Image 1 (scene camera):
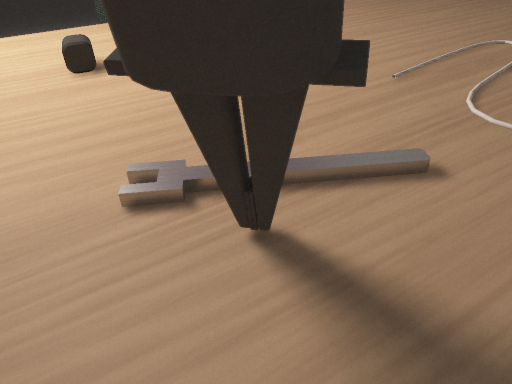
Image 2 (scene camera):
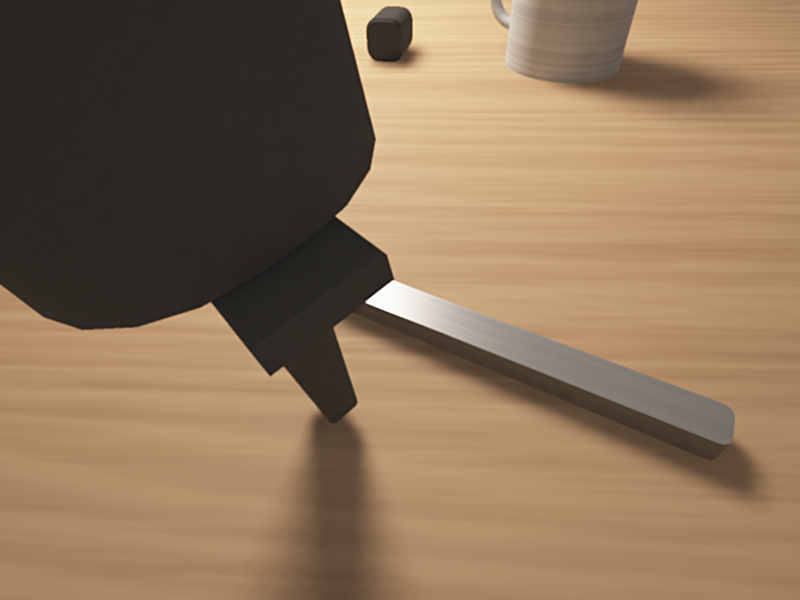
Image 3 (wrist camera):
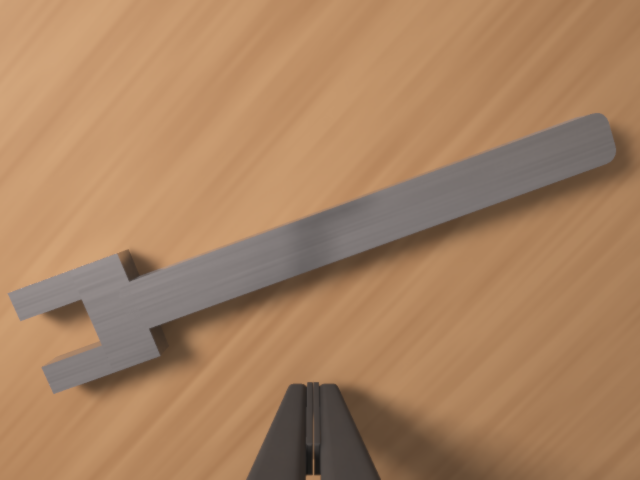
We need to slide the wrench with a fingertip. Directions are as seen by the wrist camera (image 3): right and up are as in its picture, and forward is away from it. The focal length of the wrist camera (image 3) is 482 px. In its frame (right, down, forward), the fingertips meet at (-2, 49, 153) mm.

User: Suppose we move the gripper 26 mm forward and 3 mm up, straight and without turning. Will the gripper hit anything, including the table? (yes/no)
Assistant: yes

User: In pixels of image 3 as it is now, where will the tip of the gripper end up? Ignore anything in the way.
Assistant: (313, 364)
